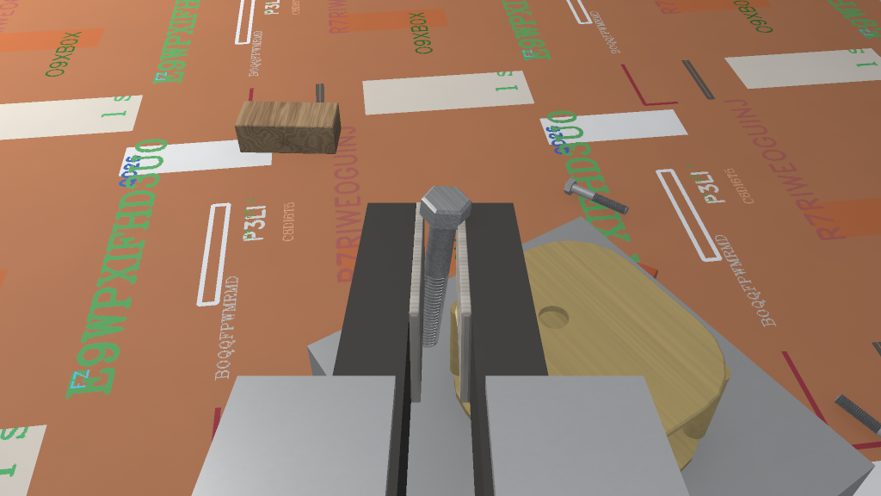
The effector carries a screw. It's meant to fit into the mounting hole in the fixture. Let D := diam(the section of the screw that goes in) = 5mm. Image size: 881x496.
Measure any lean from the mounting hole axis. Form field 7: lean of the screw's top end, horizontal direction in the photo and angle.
Right, 6°
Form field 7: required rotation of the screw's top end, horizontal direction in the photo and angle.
Left, 6°
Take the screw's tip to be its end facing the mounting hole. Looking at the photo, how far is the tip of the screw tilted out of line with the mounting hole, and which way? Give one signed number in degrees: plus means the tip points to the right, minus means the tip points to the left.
-6°
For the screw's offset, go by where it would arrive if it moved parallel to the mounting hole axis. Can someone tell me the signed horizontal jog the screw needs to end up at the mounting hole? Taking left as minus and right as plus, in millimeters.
+26 mm
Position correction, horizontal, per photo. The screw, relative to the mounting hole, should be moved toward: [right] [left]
Right
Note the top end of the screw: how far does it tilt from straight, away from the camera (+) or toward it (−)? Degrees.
4°
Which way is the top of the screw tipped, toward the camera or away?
away
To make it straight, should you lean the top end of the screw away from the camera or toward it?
toward
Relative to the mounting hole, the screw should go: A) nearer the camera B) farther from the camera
B
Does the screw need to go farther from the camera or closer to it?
Farther from the camera, by 9 mm.
